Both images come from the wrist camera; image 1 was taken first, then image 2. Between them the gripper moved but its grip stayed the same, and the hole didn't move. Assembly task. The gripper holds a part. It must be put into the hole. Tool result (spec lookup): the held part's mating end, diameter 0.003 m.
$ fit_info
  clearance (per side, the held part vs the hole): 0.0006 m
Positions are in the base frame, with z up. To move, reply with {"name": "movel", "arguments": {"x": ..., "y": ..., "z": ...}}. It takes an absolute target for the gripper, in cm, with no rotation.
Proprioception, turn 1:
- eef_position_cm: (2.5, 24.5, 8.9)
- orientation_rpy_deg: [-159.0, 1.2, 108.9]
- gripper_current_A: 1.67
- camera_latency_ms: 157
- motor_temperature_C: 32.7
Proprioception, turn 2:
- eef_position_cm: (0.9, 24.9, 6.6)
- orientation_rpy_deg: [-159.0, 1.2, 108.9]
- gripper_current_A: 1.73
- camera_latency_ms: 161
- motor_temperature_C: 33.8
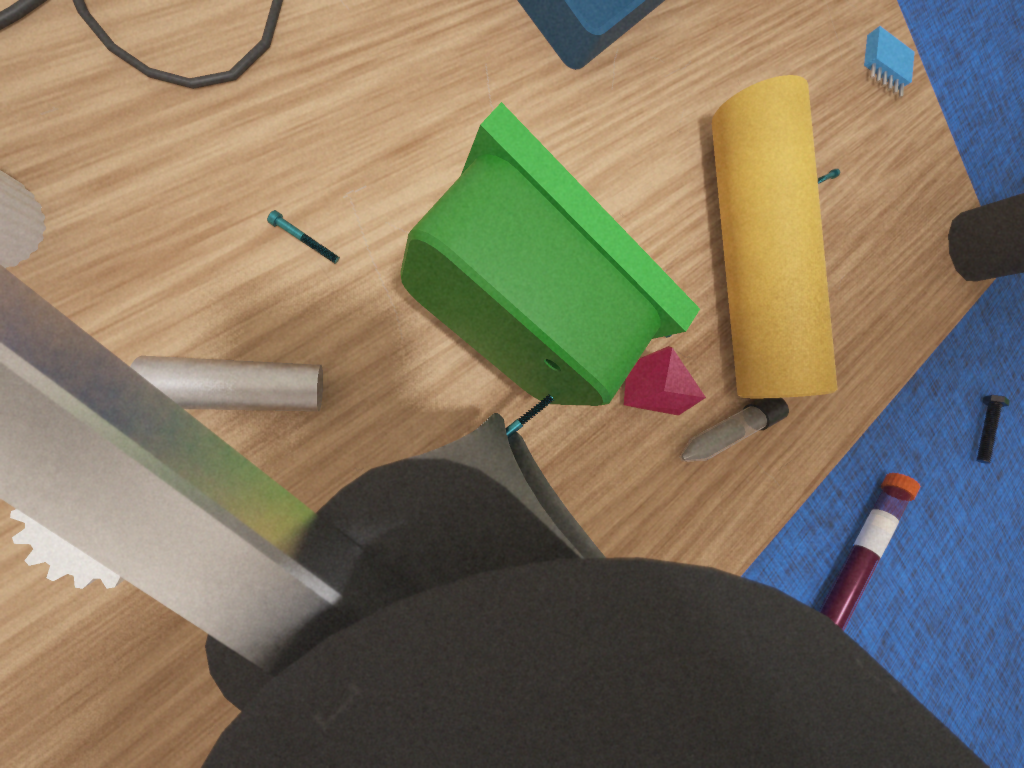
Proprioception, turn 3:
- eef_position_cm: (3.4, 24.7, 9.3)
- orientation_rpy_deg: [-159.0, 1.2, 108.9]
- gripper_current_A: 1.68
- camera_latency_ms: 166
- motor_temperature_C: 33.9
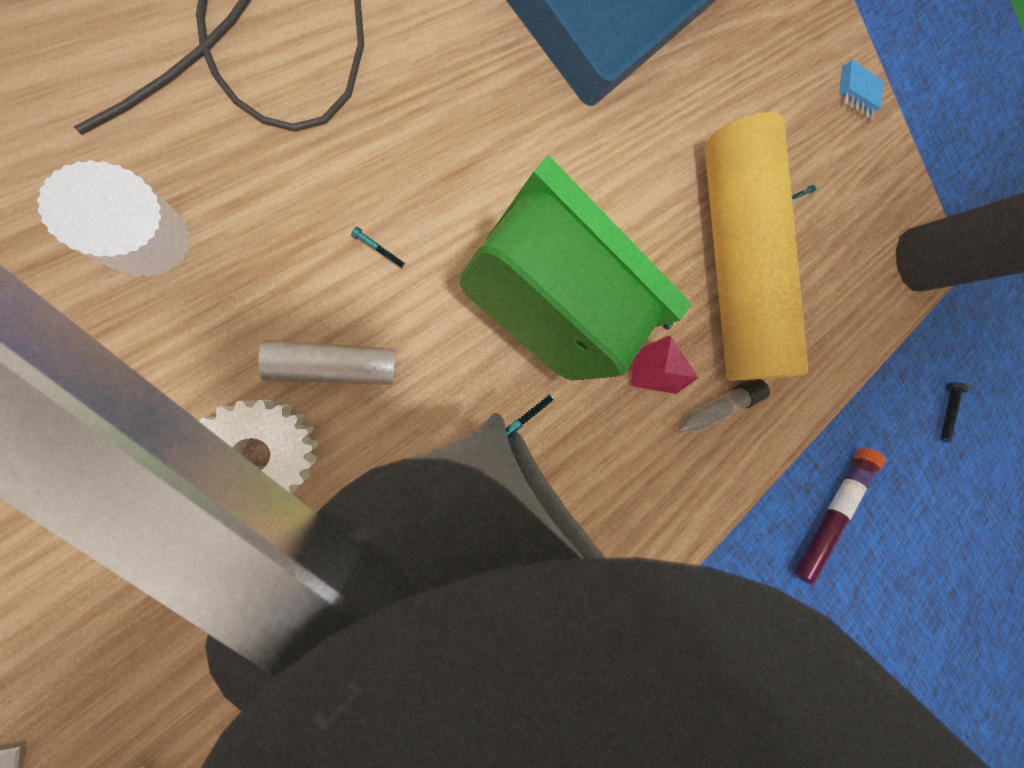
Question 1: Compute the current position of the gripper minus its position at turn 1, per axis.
(0.9, 0.2, 0.4)
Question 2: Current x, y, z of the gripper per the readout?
(3.4, 24.7, 9.3)
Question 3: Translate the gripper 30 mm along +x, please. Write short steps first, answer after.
Now at (3.4, 24.7, 9.3)
Move by (3.0, 0.0, 0.0)
x: 3.4 + 3.0 = 6.4
y: 24.7 + 0.0 = 24.7
z: 9.3 + 0.0 = 9.3
Answer: {"name": "movel", "arguments": {"x": 6.4, "y": 24.7, "z": 9.3}}
